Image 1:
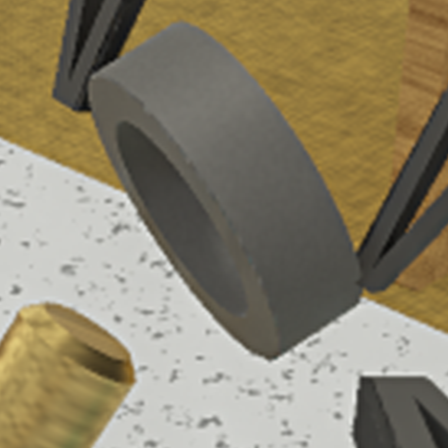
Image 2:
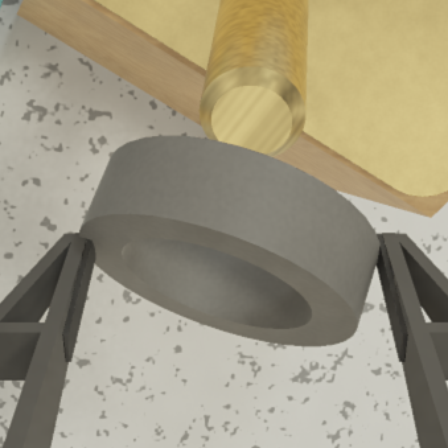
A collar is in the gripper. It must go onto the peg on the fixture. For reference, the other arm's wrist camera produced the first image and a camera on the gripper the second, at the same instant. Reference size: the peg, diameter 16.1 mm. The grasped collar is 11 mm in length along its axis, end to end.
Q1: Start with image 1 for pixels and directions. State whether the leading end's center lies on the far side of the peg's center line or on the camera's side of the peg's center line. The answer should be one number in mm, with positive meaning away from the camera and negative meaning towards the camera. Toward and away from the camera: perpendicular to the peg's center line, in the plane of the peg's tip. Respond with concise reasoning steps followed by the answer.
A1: Image 1: leading end at [180, 219], peg at [87, 331]
Image 2: leading end at [242, 213], peg at [251, 121]
Let g be the gap along the axis, d the offset away from image 1's camera, and s the offset to the right in image 1
s ≈ 2.0 mm
In image 1 it looks 16.7 mm out along the axis: 0.97 g + 0.23 d = 16.7
In image 2 it looks 12.6 mm out along the axis: 0.51 g + 0.78 d + 0.36 s = 12.6
Solving: g = 16.1 mm, d = 4.7 mm
Answer: 4.7

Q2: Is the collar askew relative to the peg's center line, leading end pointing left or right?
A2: Left

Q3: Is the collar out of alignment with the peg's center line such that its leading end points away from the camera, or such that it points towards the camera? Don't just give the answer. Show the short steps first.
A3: If it were straight, the collar would be seen about 80° from end-on
It's seen about 102° from end-on
Its tail end leans 102 - 80 = 22° away from the camera, so its leading end points towards the camera
Answer: Towards
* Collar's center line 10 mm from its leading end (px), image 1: [251, 173]
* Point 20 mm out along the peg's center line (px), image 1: [180, 187]
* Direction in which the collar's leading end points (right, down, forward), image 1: [-0.84, 0.54, -0.06]
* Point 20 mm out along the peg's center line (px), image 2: [243, 199]
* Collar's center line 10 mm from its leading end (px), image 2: [219, 277]
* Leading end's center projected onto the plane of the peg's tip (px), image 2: [249, 150]
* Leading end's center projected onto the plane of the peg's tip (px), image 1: [106, 332]

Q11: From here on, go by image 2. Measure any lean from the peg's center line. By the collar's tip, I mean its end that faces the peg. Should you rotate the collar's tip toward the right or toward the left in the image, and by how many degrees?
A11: Toward the left, 13°

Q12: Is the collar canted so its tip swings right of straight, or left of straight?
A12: Right
